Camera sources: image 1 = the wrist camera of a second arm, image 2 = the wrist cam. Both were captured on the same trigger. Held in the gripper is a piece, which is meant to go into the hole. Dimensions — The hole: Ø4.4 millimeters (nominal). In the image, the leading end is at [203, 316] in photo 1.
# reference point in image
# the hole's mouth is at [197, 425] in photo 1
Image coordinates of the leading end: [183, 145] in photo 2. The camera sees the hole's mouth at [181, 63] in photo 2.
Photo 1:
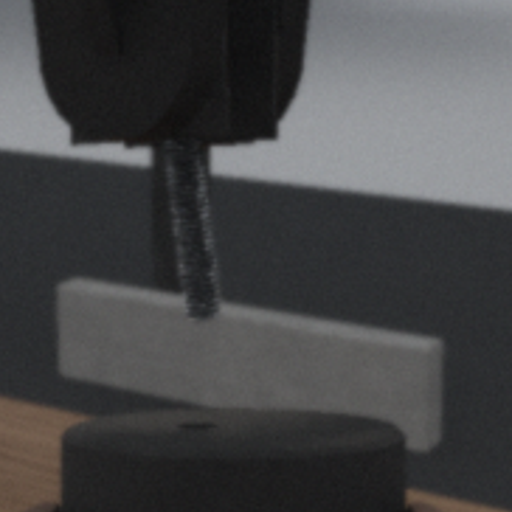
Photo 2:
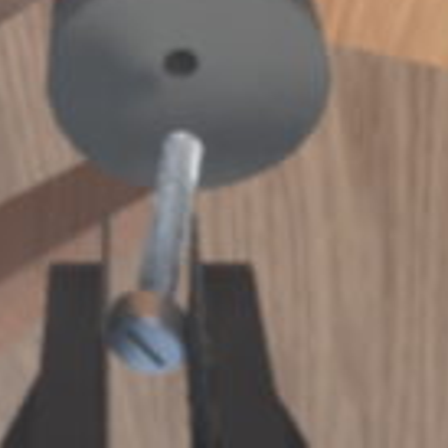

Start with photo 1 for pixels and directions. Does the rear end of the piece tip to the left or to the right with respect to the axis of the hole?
Left
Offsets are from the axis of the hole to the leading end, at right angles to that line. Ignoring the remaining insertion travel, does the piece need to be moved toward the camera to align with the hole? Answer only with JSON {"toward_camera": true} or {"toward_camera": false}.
{"toward_camera": false}
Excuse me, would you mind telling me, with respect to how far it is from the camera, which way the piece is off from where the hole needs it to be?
Too near the camera
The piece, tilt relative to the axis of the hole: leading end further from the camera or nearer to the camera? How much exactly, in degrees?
10° further
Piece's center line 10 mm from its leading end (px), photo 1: [191, 221]
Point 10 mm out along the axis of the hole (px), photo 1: [197, 328]
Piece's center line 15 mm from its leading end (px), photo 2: [160, 267]
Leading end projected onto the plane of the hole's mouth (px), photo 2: [177, 70]
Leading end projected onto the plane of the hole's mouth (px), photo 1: [203, 427]
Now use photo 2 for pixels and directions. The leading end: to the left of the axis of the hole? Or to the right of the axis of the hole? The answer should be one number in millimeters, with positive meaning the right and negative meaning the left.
-0.5
